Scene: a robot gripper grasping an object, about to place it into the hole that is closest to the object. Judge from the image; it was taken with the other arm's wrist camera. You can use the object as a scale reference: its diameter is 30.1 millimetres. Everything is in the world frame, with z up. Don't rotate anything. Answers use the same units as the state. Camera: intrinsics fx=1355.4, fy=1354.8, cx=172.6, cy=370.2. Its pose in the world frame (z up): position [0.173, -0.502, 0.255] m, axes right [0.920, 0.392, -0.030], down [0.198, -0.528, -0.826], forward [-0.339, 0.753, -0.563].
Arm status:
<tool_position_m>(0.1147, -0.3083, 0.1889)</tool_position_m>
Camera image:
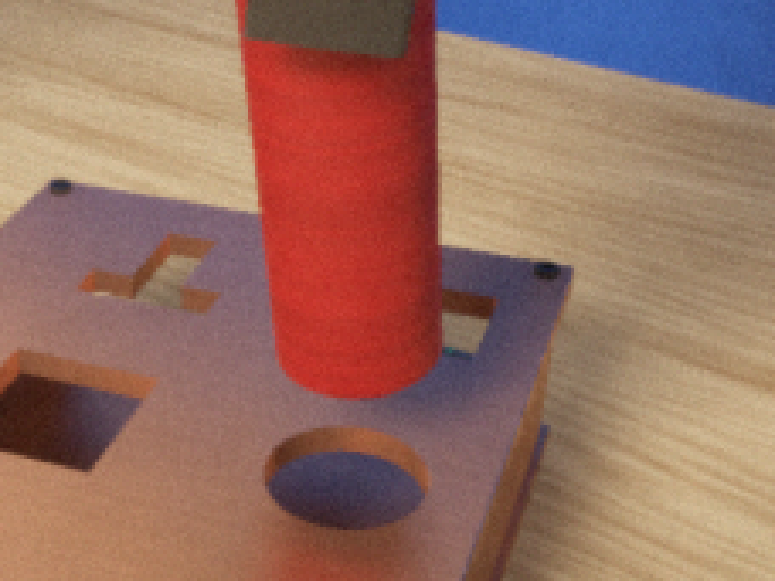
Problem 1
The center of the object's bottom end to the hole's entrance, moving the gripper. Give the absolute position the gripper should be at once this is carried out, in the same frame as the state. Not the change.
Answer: (0.1167, -0.3204, 0.1702)
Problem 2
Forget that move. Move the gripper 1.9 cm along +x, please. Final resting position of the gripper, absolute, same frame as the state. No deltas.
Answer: (0.1337, -0.3083, 0.1889)
